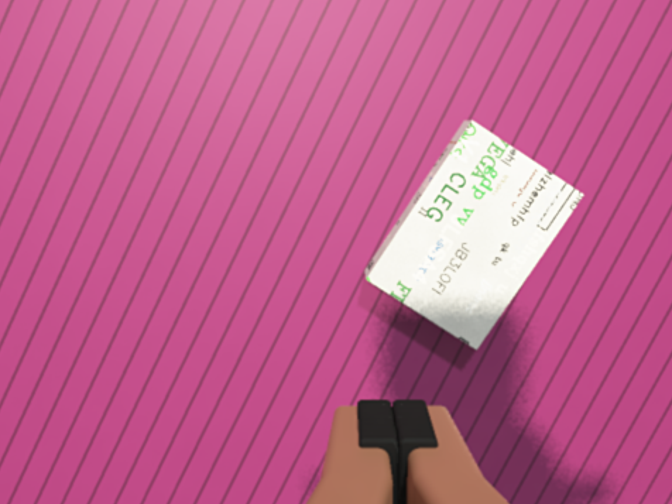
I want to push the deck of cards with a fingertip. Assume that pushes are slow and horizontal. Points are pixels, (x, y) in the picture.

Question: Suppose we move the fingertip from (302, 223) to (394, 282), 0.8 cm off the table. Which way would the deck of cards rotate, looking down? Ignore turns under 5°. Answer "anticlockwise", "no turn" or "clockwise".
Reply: anticlockwise
